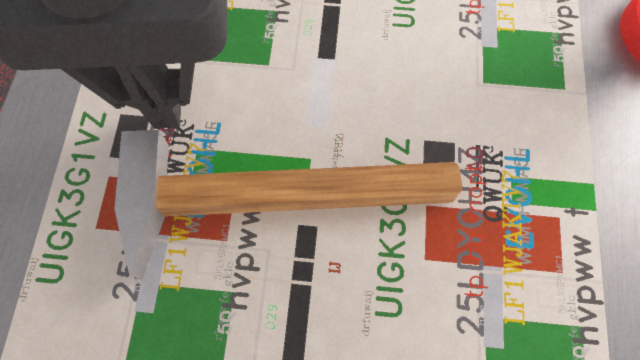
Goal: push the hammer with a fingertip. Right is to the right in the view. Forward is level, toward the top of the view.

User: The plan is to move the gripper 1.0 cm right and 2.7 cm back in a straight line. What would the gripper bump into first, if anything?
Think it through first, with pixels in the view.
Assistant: Path of the gripper's tip: (167, 114) to (176, 147)
Height above the table: 1.6 cm to 1.6 cm
After 0.7 cm, a finger hits the hammer at (156, 136).
Answer: The hammer
